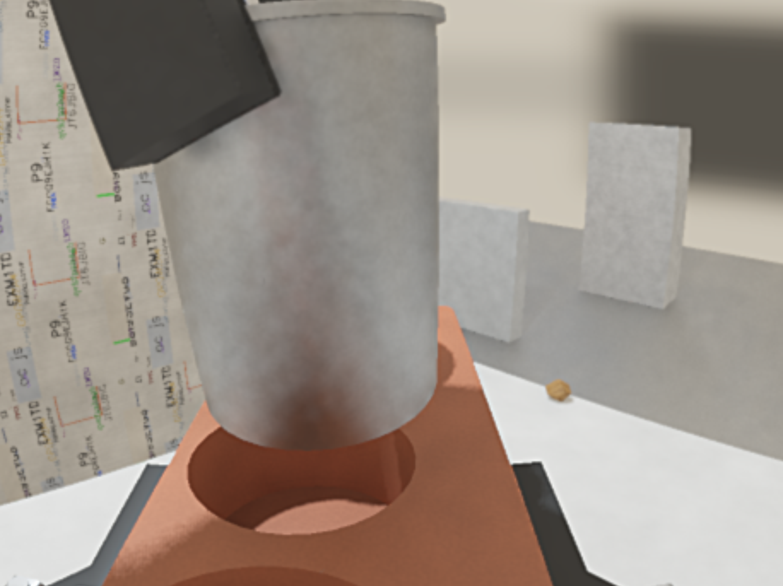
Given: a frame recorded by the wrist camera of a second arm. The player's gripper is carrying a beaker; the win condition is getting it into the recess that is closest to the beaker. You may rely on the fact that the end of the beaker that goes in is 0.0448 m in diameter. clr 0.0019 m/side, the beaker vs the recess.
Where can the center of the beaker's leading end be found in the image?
[320, 379]
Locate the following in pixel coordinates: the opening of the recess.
[300, 458]
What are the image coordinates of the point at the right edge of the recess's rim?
[413, 447]
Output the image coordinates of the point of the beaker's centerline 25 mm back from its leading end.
[306, 257]
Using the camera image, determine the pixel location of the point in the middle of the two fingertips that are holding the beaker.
[300, 124]
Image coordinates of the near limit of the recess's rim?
[304, 533]
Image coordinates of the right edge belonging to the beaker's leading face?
[432, 364]
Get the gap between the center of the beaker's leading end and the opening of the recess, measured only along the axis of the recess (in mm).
20
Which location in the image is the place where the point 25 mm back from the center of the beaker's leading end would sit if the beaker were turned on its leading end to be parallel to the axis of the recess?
[311, 254]
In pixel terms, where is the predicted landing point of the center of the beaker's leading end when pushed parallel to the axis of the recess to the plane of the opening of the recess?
[326, 462]
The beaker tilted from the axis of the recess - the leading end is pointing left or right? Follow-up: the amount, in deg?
2 deg right
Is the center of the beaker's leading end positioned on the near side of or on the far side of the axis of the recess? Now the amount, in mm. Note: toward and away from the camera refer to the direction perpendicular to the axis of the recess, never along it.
2 mm to the near side
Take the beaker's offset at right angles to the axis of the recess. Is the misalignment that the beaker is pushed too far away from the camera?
No
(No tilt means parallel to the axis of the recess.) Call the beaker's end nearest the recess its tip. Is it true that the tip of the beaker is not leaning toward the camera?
Yes
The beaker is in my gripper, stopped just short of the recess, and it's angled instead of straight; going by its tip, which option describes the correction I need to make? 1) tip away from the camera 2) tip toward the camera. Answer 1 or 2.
2
